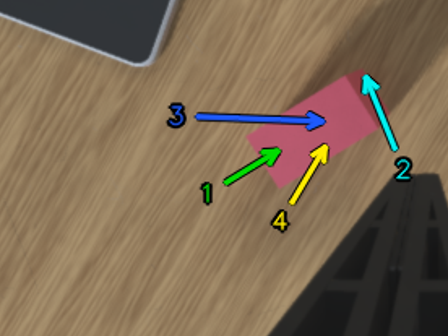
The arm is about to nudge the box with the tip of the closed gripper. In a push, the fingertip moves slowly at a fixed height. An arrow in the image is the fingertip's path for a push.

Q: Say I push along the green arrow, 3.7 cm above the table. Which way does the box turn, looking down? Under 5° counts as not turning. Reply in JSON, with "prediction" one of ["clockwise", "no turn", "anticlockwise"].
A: {"prediction": "no turn"}

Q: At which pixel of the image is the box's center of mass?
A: (323, 124)

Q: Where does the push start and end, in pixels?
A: From (226, 182) to (277, 151)
